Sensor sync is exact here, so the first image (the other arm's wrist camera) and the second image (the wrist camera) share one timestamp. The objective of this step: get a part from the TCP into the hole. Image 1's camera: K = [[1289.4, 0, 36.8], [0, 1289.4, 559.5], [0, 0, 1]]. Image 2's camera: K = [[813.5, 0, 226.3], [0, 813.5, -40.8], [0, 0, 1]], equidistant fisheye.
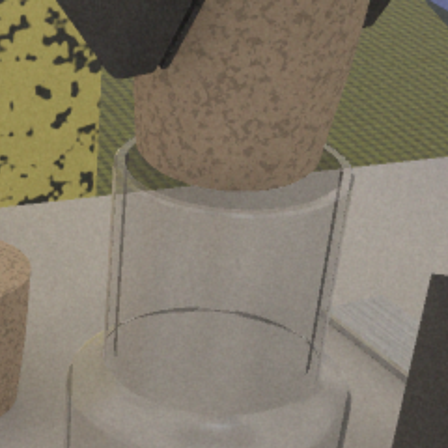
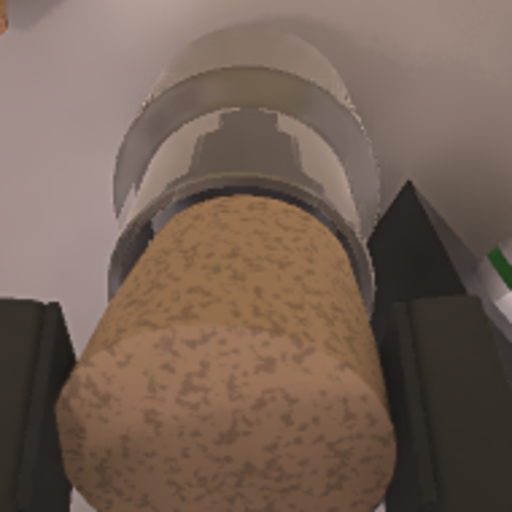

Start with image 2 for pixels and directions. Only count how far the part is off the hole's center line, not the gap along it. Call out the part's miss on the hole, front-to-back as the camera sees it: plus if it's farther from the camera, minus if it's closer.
-2.2 mm
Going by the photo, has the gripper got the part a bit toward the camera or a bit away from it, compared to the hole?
A bit toward the camera, 2.2 mm.
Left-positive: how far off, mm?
-0.7 mm
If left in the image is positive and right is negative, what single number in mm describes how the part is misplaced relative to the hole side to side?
-0.7 mm
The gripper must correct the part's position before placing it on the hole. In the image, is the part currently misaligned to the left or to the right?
To the right
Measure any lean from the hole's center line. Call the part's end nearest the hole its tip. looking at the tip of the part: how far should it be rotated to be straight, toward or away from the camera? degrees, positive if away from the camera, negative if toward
+6°
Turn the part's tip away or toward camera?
away
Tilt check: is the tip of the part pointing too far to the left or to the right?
right
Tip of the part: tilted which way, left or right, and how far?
3° to the right
